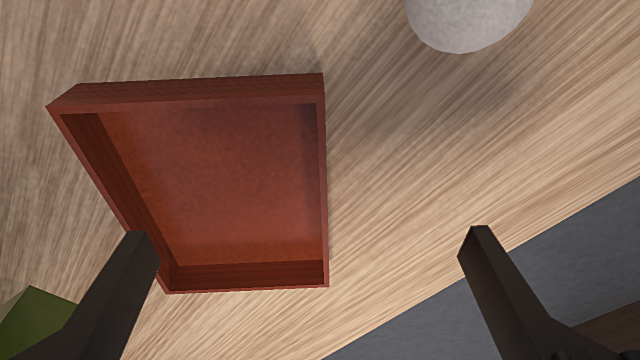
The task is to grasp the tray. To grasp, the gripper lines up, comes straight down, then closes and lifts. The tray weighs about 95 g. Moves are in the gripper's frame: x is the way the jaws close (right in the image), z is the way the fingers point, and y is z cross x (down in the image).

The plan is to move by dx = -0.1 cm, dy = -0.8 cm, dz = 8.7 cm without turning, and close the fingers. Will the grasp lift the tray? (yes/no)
no

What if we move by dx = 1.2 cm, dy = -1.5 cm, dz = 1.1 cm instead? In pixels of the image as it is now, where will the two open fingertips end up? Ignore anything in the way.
(195, 182) and (506, 179)

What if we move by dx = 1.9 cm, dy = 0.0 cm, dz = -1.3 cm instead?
(209, 285) and (550, 278)

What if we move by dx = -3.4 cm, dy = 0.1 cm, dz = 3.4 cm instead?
(96, 176) and (340, 174)

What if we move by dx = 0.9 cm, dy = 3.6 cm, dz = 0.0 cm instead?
(211, 309) and (457, 303)

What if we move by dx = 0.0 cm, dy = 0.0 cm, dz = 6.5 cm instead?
(208, 131) and (409, 130)

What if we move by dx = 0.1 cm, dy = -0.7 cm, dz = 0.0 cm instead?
(152, 232) and (474, 227)

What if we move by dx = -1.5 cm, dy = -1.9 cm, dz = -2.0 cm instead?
(12, 267) and (454, 259)
